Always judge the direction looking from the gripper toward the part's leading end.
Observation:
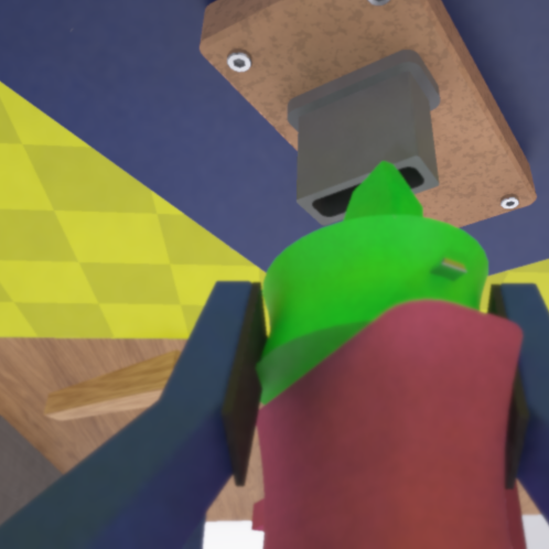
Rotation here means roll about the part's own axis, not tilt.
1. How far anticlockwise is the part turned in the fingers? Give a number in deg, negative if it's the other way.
-31
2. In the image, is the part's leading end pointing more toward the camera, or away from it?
away
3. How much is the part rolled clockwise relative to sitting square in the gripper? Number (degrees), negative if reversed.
31
